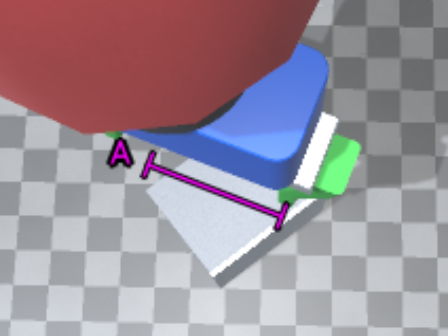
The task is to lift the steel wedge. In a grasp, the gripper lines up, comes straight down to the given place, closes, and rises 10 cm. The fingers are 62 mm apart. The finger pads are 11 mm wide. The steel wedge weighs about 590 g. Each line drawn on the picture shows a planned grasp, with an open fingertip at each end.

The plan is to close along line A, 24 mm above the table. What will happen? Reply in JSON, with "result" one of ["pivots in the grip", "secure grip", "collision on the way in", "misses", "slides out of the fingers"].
{"result": "collision on the way in"}
